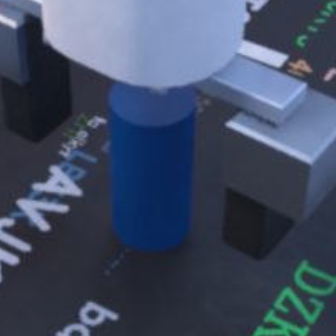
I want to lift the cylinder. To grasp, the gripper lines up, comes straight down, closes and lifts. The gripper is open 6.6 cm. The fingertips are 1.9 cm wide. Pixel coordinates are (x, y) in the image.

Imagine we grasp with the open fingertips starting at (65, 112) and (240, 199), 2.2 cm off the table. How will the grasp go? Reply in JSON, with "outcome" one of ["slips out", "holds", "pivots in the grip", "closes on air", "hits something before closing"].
{"outcome": "holds"}
